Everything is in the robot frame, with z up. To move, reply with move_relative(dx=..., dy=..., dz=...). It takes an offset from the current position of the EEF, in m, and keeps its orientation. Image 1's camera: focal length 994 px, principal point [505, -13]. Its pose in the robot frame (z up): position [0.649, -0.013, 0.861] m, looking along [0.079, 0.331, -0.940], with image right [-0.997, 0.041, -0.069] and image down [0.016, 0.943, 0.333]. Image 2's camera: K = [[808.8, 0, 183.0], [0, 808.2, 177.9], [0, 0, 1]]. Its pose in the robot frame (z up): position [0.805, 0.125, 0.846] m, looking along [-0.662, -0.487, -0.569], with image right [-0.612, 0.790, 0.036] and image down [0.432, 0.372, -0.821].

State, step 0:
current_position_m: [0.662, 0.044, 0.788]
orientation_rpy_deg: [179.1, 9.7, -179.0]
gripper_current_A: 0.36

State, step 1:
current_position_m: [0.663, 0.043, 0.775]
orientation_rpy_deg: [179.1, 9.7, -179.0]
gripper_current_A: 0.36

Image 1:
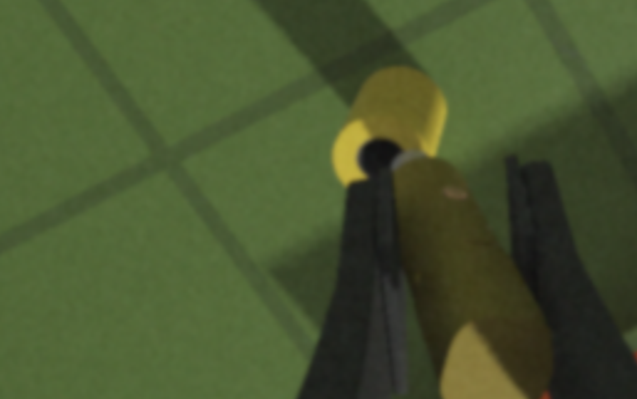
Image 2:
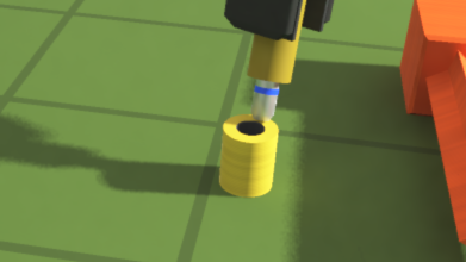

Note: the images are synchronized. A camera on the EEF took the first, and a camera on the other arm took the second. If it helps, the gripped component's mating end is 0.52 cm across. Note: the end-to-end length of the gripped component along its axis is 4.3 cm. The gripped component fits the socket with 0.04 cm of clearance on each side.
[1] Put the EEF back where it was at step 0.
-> move_relative(dx=-0.001, dy=0.001, dz=0.013)
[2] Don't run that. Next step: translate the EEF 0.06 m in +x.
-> move_relative(dx=0.060, dy=0.000, dz=0.000)
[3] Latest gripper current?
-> 0.36 A
